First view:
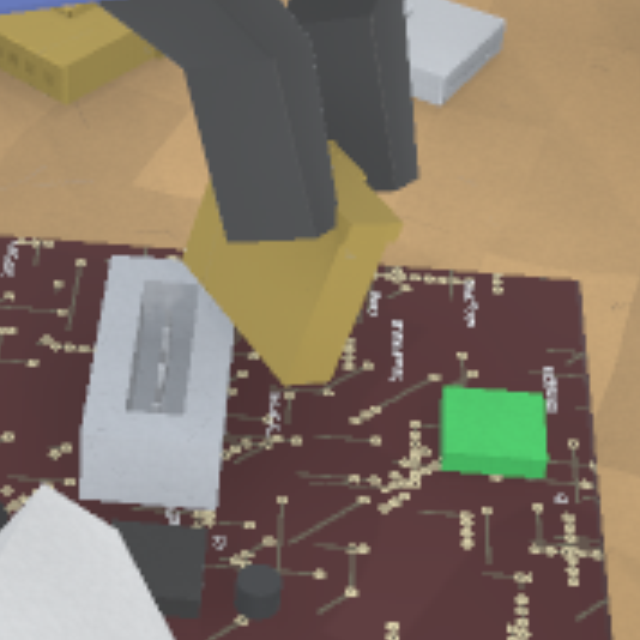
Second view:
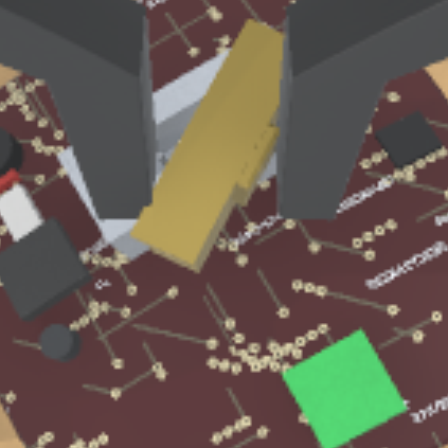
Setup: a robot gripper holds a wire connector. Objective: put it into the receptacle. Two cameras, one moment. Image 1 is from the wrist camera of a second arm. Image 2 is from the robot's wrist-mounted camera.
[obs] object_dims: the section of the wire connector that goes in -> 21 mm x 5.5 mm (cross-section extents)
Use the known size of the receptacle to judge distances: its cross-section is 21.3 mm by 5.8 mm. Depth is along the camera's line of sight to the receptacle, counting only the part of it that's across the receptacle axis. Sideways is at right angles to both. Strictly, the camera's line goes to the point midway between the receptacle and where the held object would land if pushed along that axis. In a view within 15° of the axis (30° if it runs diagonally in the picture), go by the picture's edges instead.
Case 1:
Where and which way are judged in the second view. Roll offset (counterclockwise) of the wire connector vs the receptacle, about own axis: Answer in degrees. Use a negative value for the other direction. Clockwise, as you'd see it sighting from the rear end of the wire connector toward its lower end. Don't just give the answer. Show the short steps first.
Across its lower end, its midline runs from (196, 166) to (243, 188)
Matched to the receptacle, that would run from (206, 156) to (233, 198)
So it's rolled about 33° counterclockwise
Final answer: 33

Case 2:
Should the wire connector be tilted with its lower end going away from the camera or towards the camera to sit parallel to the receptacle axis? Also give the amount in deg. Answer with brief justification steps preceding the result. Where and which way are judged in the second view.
Lower end at (220, 177)
10 mm back along its center line: (220, 158)
If it were straight, that would be at (198, 144)
The difference has a component of 21.7 px towards the camera
At about 9.24 px/mm, that's 21.7 / 9.24 = 2.3 mm
Its rear end leans asin(2.3 / 10) = 13° that way, so its lower end points away from the camera
Final answer: Towards, 13°

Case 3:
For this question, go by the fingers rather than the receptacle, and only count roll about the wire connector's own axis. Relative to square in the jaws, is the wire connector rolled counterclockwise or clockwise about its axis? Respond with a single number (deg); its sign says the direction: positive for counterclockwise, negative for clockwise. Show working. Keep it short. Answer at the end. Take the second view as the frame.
Across its lower end, its midline runs from (196, 166) to (243, 188)
Square in the fingers, that would run from (194, 177) to (246, 177)
So it's rolled about 27° clockwise
Final answer: -27

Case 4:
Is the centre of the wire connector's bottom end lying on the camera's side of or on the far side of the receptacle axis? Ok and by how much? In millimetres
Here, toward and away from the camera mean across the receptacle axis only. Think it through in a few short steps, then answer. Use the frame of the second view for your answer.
The second view: lower end at (220, 177), receptacle at (189, 130)
The first view: lower end at (253, 322), receptacle at (163, 345)
Let g be the gap along the axis, d the offset away from the second view's camera, and s the offset to the right in the second view
s ≈ -0.1 mm
In the second view it looks -6.1 mm out along the axis: 0.45 g + 0.89 d = -6.1
In the first view it looks 2.7 mm out along the axis: 0.78 g + 0.03 d + 0.62 s = 2.7
Solving: g = 3.9 mm, d = -8.8 mm
Final answer: Camera's side, 8.8 mm

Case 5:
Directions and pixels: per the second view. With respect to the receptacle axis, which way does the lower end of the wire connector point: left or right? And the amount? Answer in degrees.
Left, 6°
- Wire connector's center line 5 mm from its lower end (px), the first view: (268, 280)
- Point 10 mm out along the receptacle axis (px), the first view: (167, 264)
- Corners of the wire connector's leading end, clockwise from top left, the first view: (180, 262), (225, 260), (329, 384), (283, 388)
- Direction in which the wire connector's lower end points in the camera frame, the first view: [-0.26, 0.71, 0.65]
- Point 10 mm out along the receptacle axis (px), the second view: (166, 95)
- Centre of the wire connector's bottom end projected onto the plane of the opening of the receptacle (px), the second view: (227, 188)
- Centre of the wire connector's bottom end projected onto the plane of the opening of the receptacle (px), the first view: (250, 352)
